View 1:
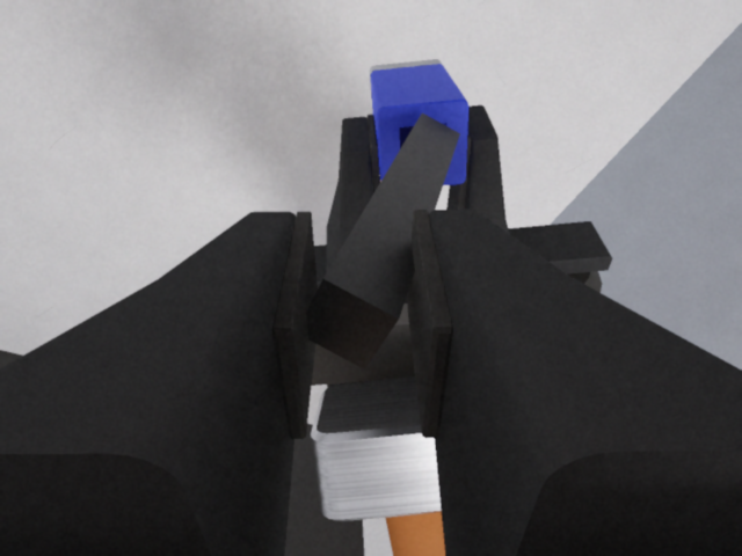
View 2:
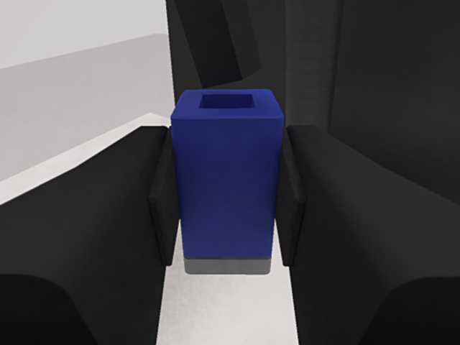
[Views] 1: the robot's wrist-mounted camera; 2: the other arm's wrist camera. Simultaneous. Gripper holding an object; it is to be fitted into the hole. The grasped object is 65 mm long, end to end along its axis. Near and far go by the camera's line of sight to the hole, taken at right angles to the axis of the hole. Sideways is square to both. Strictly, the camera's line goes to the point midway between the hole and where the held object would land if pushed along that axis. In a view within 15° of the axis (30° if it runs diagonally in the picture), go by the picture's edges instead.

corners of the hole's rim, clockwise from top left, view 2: [202, 94], [251, 94], [255, 108], [198, 108]
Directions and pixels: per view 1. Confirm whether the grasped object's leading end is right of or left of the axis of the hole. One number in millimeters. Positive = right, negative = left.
2
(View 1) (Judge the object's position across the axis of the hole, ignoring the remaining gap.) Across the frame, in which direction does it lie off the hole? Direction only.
right
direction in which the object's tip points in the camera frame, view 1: [0.27, -0.54, 0.80]
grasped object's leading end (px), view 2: [232, 78]
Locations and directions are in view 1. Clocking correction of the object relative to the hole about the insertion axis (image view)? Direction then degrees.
CCW 29 deg
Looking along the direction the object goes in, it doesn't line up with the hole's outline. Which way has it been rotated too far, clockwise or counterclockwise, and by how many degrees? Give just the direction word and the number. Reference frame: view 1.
clockwise 29
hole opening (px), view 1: [423, 148]
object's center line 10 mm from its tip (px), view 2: [218, 25]
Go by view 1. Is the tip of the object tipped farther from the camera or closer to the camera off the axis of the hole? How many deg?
9° farther
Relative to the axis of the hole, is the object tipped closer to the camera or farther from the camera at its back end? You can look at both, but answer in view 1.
closer
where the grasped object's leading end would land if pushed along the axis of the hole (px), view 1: [428, 135]
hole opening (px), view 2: [227, 100]
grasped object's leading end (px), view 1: [430, 141]
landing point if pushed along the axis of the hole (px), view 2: [232, 97]
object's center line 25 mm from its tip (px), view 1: [409, 187]
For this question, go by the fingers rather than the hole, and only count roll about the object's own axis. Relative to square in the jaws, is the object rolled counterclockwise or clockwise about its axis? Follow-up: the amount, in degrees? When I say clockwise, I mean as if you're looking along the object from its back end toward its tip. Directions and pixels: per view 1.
25° clockwise
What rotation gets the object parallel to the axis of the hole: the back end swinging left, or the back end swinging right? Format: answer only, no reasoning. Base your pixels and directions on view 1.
right
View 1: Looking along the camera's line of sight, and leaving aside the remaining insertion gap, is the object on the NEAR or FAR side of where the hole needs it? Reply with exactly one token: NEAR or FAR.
NEAR
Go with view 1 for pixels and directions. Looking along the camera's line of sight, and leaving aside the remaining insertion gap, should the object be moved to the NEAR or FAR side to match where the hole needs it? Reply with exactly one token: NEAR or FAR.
FAR
